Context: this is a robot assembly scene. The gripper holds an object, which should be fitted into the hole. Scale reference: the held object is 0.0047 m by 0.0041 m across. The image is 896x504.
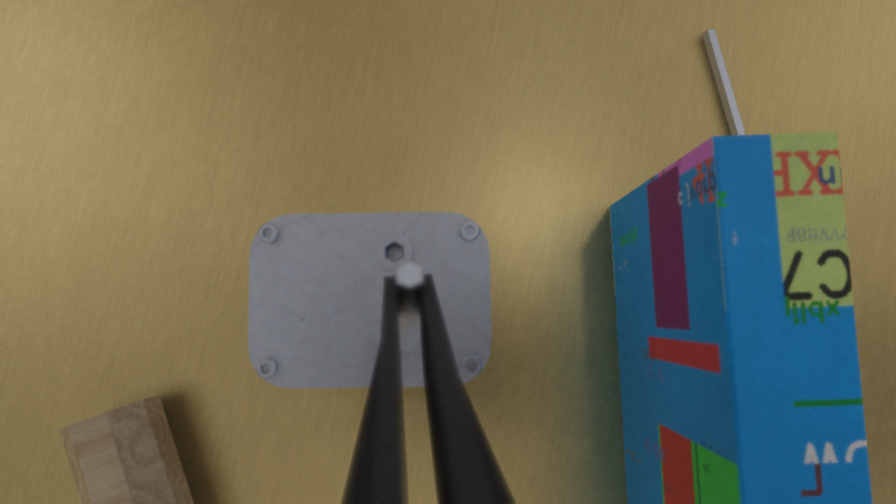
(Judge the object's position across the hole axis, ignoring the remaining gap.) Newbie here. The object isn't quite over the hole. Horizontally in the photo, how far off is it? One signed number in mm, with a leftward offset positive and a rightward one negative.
-4.6 mm

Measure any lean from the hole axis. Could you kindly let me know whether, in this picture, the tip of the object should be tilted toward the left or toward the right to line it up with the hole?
The tip should be tilted toward the right.

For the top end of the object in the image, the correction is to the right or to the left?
left

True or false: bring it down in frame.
False

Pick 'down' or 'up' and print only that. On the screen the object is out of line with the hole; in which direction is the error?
down

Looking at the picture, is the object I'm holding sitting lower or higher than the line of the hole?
lower

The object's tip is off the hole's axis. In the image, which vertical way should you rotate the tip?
Up
